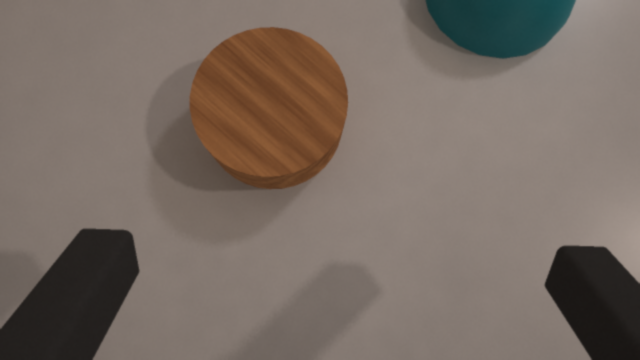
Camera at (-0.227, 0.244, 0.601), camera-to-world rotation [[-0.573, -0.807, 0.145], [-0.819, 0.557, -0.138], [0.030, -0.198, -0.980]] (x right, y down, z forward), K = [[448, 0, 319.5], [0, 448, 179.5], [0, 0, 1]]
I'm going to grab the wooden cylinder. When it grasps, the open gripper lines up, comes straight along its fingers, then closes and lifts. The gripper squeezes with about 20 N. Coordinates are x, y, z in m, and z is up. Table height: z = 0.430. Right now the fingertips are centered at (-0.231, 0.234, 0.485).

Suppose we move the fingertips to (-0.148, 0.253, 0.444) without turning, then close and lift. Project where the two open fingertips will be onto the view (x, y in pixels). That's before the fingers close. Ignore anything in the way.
(15, 99) and (307, 111)

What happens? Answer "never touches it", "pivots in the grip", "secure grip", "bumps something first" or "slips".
bumps something first

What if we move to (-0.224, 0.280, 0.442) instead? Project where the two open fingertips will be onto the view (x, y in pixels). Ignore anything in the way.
(53, 320) and (369, 329)

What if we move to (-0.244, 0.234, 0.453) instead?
(195, 290) and (523, 301)

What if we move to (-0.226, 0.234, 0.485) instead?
(127, 237) and (538, 251)

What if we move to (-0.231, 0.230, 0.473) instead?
(167, 244) and (539, 257)

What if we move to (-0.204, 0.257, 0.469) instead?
(41, 223) and (405, 236)

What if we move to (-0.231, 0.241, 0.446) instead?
(163, 267) and (475, 278)

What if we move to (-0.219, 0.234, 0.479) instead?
(122, 217) and (511, 231)
